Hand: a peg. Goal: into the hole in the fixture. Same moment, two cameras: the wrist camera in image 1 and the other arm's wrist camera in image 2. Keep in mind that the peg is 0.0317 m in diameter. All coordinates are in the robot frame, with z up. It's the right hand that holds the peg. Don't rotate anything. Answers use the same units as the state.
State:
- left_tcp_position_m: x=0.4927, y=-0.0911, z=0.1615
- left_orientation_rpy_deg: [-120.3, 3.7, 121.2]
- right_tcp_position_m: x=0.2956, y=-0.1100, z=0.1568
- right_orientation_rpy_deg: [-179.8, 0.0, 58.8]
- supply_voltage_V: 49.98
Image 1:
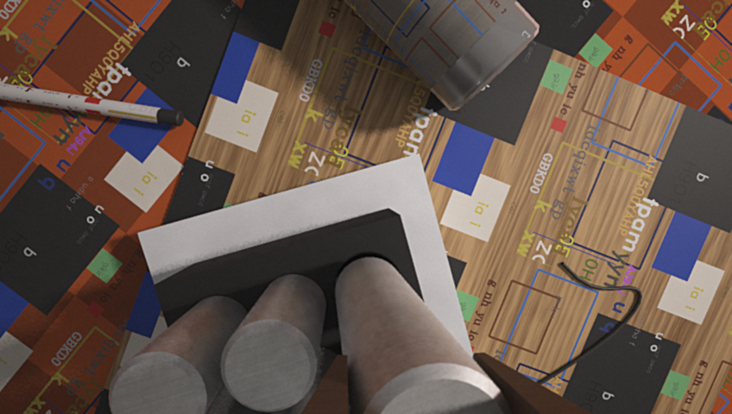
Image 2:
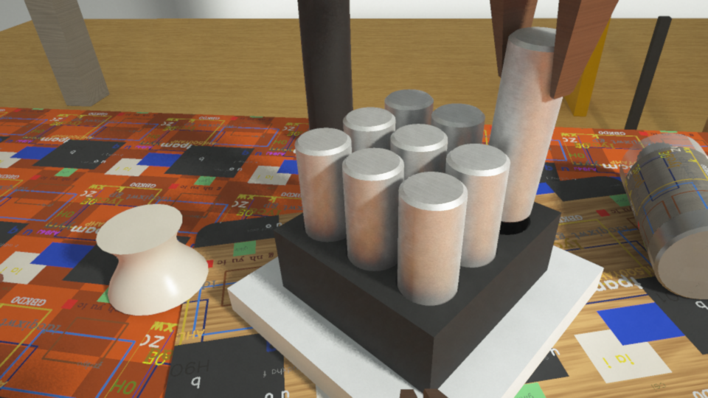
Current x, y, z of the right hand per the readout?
x=0.2956, y=-0.1100, z=0.1568

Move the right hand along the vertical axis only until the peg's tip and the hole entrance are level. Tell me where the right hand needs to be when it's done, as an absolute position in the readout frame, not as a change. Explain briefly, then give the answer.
Now at x=0.2956, y=-0.1100, z=0.1568
Move by x=0.0000, y=0.0000, z=-0.0076
x: 0.2956 + 0.0000 = 0.2956
y: -0.1100 + 0.0000 = -0.1100
z: 0.1568 - 0.0076 = 0.1492
Answer: x=0.2956, y=-0.1100, z=0.1492

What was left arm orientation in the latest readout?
[-120.3, 3.7, 121.2]

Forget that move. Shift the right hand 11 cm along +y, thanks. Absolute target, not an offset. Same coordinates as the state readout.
x=0.2956, y=0.0000, z=0.1568
